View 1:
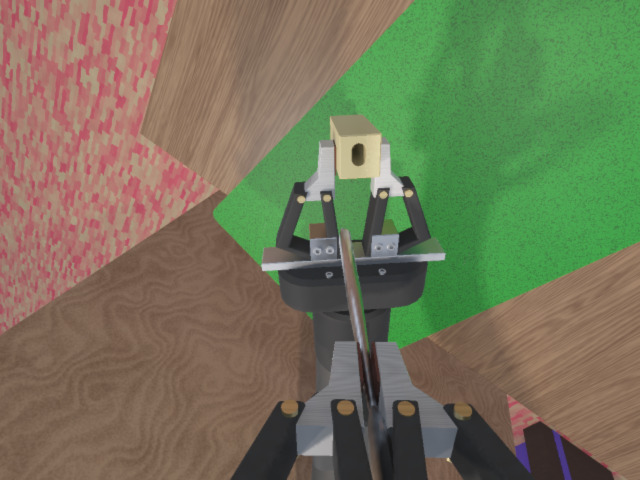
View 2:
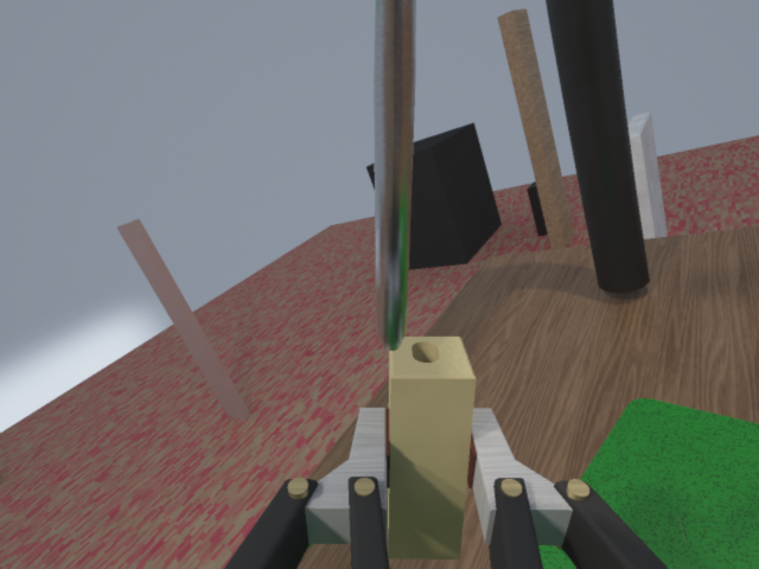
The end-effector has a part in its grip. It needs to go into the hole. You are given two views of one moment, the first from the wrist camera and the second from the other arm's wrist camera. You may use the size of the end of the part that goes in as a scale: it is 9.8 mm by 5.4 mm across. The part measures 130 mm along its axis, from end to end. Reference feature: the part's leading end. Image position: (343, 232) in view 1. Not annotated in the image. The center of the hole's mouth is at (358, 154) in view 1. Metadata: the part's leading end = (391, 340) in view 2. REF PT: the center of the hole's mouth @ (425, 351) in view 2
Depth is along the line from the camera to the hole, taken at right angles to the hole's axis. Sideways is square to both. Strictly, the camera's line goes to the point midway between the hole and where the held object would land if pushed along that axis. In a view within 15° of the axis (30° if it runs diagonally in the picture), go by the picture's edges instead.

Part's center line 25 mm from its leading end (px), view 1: (349, 267)
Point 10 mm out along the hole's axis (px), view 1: (361, 160)
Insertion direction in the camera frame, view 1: [-0.05, -0.45, 0.89]
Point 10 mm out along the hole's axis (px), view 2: (426, 318)
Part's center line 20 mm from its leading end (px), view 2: (392, 244)
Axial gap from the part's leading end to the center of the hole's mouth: 20.4 mm
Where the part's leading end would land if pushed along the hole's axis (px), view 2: (390, 430)
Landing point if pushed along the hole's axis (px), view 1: (339, 216)

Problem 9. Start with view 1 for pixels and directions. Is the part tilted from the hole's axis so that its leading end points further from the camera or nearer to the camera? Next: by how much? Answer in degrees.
12 deg nearer

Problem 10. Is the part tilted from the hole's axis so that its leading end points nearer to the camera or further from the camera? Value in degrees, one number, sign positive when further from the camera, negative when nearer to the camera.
-12

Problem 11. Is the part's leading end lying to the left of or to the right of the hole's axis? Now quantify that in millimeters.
20.1 mm left

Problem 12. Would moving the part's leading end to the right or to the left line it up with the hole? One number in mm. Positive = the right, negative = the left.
+20.1

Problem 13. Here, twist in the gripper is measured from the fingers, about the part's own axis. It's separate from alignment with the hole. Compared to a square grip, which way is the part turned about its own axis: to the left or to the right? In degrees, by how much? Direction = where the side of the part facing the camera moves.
1 deg right

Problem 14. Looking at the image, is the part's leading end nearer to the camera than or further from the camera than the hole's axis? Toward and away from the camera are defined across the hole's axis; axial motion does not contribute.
Further

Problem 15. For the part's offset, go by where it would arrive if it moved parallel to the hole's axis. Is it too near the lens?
No

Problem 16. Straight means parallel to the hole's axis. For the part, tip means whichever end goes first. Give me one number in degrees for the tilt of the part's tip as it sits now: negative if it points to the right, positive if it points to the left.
-4°

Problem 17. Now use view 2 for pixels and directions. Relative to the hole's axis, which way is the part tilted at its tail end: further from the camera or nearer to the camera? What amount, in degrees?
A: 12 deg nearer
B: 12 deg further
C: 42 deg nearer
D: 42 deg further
A

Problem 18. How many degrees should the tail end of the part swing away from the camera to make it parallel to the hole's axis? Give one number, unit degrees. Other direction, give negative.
+12
